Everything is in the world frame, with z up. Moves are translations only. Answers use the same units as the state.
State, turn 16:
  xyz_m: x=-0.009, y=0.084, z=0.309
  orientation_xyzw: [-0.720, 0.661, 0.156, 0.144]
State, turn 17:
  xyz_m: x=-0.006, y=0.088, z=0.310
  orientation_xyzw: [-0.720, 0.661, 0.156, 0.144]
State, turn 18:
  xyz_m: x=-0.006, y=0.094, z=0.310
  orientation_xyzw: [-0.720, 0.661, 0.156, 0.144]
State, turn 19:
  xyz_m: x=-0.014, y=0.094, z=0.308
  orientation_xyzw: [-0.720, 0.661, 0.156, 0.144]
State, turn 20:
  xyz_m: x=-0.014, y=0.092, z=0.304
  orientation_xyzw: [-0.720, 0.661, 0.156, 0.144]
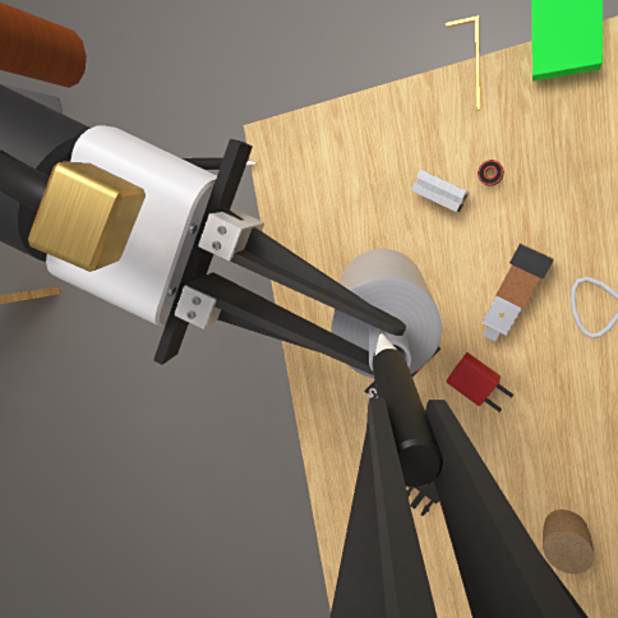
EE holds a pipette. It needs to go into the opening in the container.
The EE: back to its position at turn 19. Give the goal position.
x=-0.014, y=0.094, z=0.308
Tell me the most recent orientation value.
[-0.720, 0.661, 0.156, 0.144]
